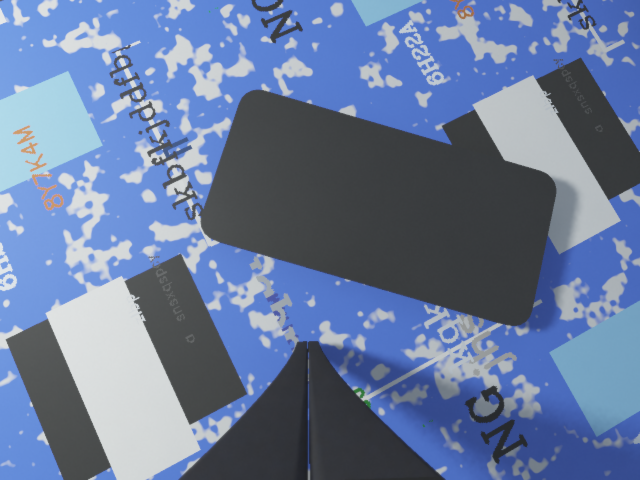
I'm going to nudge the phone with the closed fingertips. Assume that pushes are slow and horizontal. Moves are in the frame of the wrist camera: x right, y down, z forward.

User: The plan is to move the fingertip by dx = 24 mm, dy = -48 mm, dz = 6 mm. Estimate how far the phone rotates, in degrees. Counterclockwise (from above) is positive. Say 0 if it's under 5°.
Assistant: 0

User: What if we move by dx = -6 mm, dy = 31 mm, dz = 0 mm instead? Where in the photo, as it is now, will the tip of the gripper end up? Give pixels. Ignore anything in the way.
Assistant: [293, 417]

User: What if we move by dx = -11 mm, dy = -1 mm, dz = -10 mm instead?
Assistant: [280, 349]

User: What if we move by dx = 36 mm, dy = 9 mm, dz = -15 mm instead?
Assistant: [398, 380]
